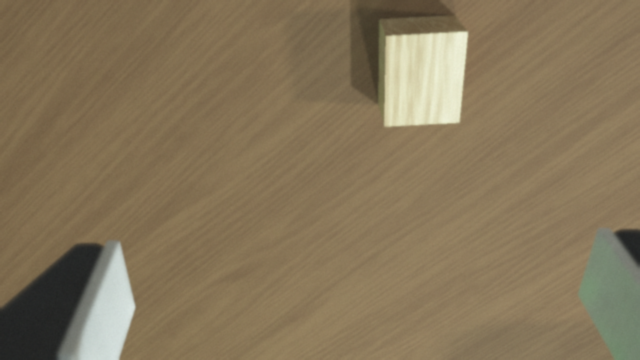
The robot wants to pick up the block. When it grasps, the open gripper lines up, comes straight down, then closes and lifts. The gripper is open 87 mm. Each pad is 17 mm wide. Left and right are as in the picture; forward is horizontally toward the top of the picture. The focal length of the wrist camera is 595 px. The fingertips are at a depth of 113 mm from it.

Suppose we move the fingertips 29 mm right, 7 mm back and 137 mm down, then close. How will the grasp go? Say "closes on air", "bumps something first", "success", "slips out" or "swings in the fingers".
success

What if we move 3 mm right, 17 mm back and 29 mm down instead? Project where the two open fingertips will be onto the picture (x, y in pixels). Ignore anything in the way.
(179, 249) and (531, 239)

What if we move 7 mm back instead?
(134, 300) and (578, 288)

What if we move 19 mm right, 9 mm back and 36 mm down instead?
(246, 201) and (593, 193)

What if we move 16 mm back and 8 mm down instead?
(149, 308) and (553, 296)

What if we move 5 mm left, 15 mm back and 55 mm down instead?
(166, 182) and (476, 175)
